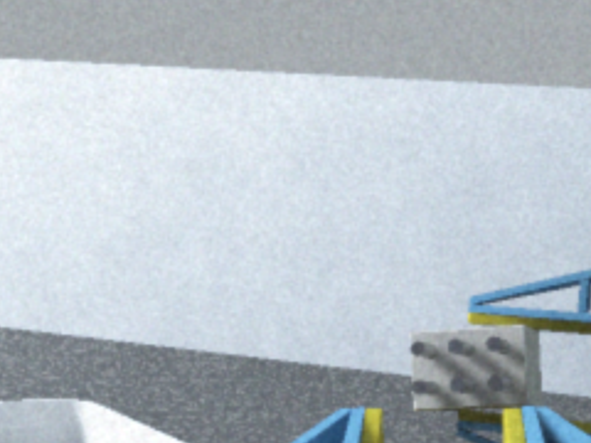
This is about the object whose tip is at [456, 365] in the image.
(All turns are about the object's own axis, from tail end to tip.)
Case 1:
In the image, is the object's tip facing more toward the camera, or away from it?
toward
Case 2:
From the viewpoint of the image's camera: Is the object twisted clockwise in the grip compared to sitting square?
no
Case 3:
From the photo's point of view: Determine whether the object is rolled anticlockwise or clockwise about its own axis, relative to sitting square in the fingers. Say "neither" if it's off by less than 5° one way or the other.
anticlockwise
